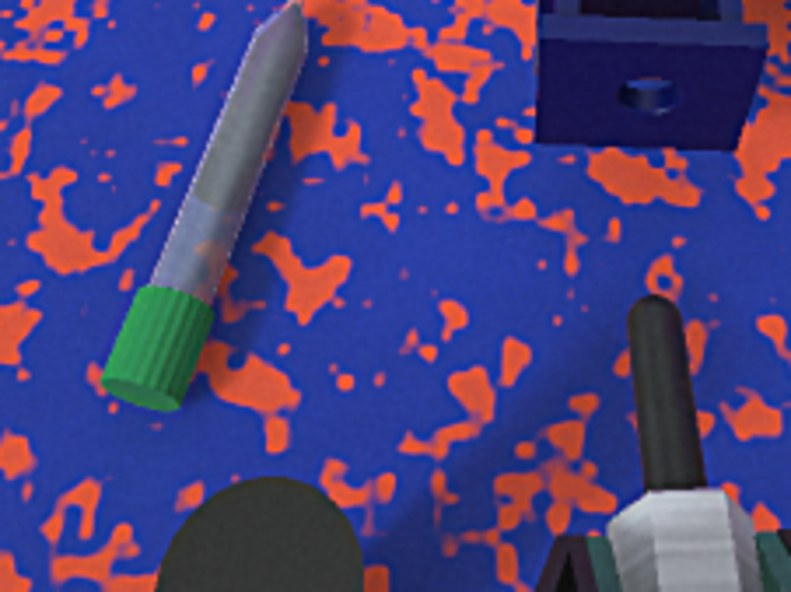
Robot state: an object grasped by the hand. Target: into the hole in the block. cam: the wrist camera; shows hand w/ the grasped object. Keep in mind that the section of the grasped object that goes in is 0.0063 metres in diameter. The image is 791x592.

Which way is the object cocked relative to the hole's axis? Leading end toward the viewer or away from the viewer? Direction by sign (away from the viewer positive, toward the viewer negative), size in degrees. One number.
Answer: 11

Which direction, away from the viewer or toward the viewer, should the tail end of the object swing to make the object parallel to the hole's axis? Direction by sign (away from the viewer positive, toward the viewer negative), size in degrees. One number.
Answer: 11

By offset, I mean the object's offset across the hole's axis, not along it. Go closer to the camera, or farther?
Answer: Farther.

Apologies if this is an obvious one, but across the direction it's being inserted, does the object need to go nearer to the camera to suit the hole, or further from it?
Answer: further

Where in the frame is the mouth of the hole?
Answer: [649, 96]

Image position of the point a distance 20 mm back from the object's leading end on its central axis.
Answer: [674, 475]

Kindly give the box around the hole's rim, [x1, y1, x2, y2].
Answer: [617, 80, 681, 112]

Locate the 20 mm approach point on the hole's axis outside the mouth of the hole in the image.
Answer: [654, 243]

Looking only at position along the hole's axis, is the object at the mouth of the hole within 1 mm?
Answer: No

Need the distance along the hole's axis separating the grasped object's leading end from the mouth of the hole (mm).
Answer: 28.3

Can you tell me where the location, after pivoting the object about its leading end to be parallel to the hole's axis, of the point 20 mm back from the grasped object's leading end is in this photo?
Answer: [657, 490]

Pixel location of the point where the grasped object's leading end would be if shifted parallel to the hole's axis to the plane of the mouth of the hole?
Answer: [644, 81]
